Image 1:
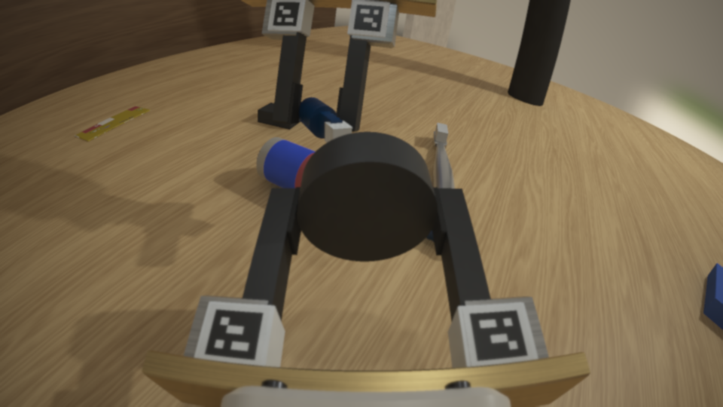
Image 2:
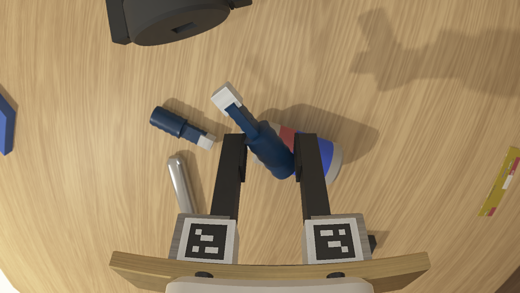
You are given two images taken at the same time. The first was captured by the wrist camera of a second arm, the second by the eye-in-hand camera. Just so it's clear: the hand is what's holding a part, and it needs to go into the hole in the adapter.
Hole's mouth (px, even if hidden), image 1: (362, 184)
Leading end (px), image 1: (342, 137)
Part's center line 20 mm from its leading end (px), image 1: (326, 124)
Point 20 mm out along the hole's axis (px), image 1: (360, 149)
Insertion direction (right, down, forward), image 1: [0.02, 0.69, -0.73]
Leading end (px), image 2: (219, 89)
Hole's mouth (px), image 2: (184, 28)
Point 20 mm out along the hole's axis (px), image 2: (197, 74)
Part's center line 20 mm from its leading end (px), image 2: (250, 125)
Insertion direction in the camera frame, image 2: [-0.26, -0.93, -0.24]
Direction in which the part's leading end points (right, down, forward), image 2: [-0.60, -0.69, -0.41]
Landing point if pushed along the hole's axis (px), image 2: (200, 22)
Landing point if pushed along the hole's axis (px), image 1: (340, 184)
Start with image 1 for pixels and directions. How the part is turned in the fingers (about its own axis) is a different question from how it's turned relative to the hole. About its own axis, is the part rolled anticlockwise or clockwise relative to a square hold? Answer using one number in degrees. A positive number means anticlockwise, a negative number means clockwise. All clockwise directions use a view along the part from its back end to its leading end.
-3
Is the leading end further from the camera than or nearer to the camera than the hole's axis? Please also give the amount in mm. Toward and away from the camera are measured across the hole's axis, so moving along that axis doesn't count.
Nearer, 0.1 mm
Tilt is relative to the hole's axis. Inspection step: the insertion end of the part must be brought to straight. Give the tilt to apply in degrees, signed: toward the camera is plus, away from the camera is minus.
-14°
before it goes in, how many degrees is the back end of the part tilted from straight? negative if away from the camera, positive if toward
-14°
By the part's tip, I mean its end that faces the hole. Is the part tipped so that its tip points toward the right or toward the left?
Its tip points toward the right.
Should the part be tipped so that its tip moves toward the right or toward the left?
Its tip should move toward the left.
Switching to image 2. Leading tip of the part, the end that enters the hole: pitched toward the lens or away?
Toward the lens
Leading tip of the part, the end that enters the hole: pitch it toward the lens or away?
Away
